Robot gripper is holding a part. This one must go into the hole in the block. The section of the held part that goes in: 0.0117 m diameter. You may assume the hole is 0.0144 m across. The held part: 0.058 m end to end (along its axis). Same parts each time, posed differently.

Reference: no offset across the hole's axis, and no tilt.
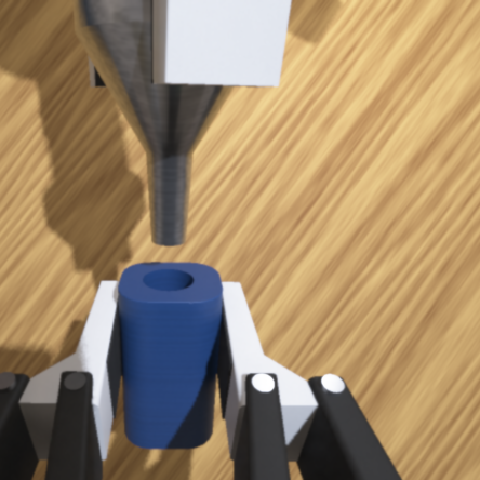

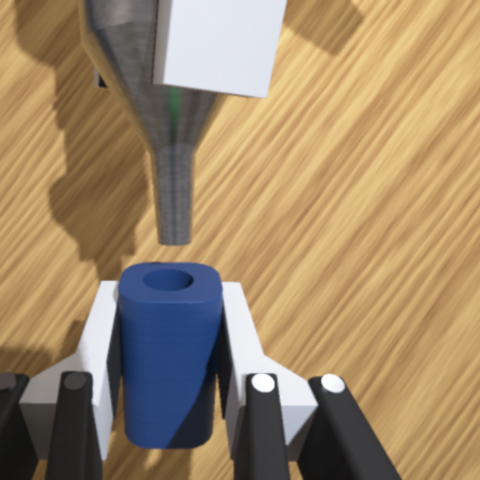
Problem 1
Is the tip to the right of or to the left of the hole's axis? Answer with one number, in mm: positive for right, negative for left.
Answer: 1.7
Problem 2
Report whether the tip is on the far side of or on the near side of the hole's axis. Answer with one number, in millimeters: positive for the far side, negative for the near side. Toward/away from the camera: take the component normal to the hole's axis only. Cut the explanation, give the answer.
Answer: 0.7
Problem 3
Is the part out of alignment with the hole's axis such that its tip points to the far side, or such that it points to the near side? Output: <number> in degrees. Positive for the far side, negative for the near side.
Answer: -7
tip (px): (174,242)

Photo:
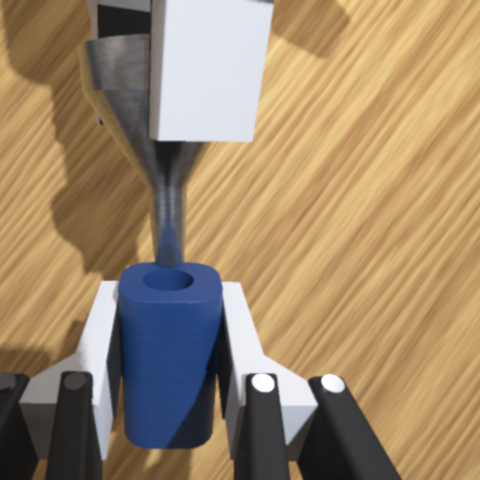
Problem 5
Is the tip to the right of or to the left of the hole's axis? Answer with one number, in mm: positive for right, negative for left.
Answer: 0.3
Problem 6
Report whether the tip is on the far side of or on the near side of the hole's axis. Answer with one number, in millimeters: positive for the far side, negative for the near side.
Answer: 11.5
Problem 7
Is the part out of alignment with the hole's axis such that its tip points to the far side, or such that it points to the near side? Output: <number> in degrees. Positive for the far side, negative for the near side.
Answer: 0
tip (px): (169,259)

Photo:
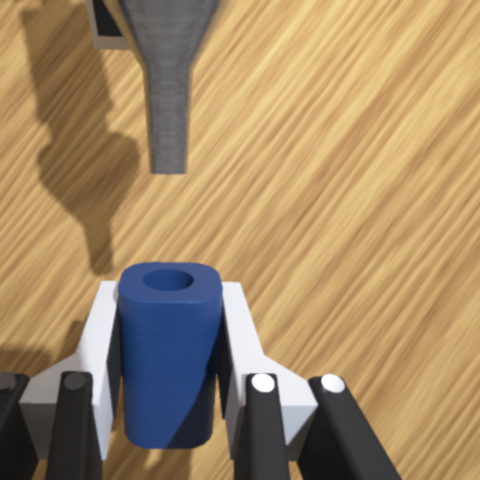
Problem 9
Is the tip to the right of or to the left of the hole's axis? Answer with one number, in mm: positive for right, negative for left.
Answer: -0.2
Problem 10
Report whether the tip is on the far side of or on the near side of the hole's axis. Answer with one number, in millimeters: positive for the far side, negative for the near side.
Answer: -2.0
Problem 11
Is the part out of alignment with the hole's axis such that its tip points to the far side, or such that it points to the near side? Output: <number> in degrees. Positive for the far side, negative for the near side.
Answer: -5
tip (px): (168,173)

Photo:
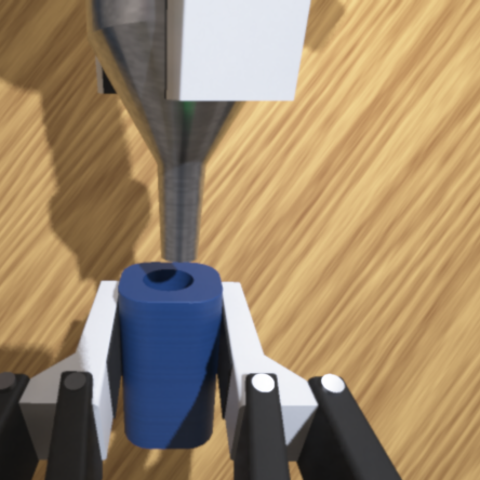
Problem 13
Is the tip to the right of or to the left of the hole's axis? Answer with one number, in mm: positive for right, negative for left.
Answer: 2.8
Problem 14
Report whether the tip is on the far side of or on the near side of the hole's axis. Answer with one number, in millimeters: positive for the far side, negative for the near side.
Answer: -7.0
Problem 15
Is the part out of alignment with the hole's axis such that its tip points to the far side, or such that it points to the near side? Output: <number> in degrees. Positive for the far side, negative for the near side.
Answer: -5
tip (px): (179,256)

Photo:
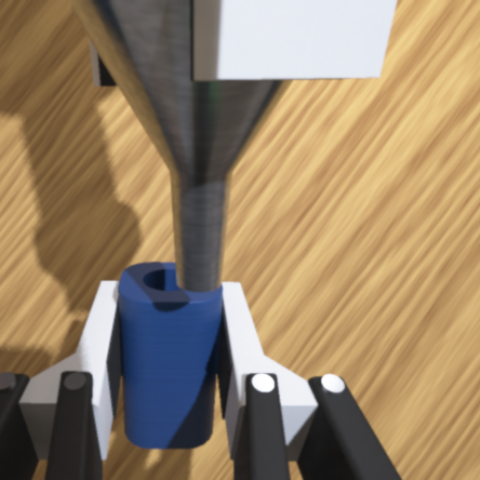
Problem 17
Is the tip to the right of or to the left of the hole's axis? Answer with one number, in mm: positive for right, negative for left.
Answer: 7.3
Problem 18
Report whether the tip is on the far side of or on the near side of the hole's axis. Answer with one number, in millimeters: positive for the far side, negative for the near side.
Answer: -25.7
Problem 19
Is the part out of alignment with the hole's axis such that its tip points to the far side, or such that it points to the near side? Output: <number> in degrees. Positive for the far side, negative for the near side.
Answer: 1
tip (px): (198,282)

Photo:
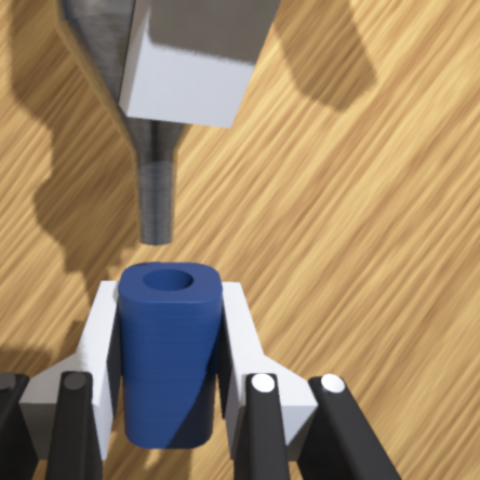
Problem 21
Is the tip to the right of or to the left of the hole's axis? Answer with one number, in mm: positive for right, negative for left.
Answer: -3.4
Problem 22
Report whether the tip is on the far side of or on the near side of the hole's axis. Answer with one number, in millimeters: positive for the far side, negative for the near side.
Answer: -1.6
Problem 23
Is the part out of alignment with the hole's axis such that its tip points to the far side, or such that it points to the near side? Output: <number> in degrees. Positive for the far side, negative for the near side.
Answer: -2
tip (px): (155,240)

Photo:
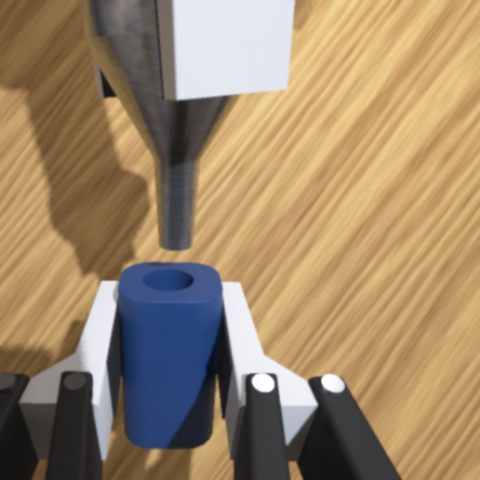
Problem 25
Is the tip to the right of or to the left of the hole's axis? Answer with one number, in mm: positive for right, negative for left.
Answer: 1.9
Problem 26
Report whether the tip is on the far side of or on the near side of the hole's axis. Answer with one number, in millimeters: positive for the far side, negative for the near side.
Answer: 0.9
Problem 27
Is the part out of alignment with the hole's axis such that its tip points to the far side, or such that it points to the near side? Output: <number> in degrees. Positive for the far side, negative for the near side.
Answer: 0
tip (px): (175,244)
